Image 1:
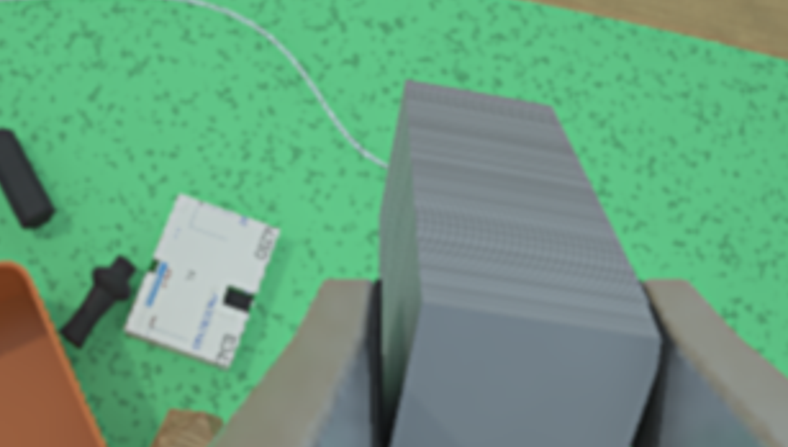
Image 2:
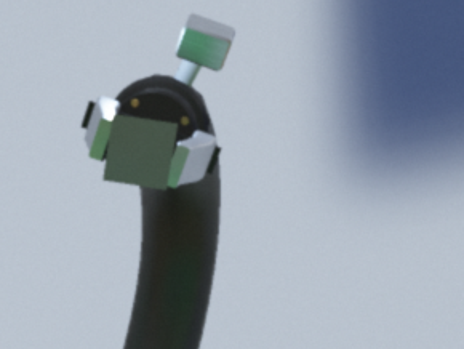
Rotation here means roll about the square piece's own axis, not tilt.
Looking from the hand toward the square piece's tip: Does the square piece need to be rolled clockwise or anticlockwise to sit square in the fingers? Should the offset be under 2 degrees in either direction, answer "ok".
Anticlockwise

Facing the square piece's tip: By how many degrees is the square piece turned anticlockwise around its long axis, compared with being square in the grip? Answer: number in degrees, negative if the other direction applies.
11

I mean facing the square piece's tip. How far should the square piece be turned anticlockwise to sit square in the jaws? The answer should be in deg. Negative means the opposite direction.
-11

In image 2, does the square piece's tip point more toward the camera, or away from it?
Toward

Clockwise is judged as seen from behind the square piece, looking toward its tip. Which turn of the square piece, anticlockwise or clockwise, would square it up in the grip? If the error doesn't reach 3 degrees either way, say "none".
Anticlockwise
